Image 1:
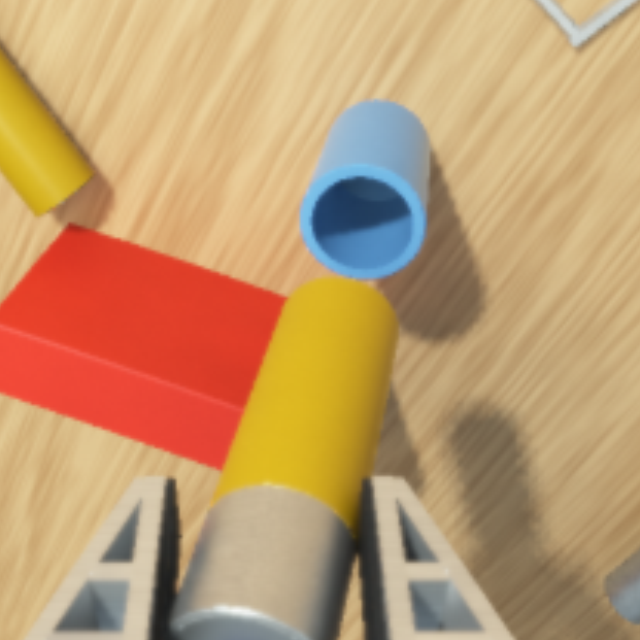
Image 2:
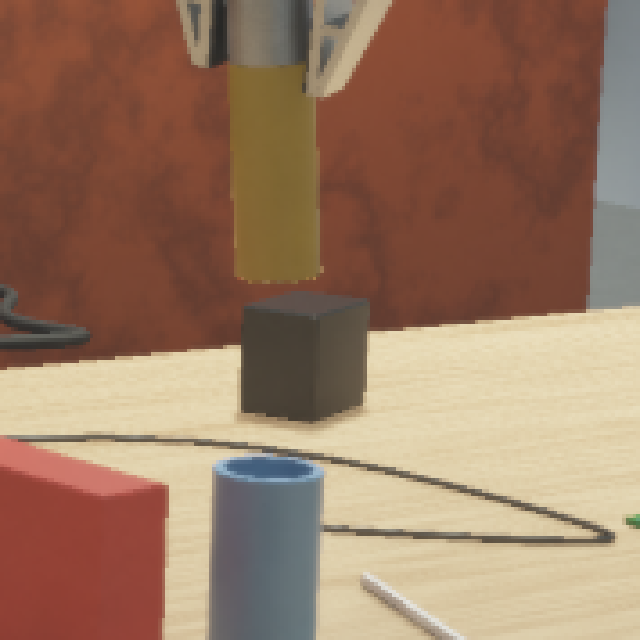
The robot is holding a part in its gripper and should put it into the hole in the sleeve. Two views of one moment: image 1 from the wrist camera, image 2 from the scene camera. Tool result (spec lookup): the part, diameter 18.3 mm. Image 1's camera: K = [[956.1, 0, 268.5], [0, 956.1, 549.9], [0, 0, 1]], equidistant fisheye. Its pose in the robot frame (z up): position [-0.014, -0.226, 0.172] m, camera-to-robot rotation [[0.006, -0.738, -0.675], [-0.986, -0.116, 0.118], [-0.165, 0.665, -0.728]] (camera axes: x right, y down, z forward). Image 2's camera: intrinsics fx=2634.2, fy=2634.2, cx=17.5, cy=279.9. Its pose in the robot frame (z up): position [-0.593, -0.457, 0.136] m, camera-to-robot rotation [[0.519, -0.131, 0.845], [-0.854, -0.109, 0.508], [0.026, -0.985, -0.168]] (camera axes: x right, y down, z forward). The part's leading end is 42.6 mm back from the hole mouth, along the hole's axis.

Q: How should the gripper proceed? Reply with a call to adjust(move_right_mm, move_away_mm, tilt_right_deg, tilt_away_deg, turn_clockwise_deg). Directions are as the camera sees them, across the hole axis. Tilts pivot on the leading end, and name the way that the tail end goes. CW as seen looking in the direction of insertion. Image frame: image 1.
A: adjust(0.0, 0.5, 2, -5, 0)
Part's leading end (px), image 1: [340, 326]
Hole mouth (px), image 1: [362, 224]
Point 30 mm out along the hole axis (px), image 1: [347, 292]
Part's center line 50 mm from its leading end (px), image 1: [273, 564]
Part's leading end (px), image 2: [278, 274]
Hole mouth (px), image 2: [268, 467]
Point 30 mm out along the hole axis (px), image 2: [274, 332]
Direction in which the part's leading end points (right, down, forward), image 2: [0.05, 0.98, 0.21]
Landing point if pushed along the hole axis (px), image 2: [270, 467]
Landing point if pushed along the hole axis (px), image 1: [363, 221]
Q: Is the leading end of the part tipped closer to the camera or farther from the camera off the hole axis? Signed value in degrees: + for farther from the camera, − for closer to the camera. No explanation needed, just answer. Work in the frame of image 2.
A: 3
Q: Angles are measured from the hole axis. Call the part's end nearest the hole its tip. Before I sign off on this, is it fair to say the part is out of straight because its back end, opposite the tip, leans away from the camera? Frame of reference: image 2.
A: No
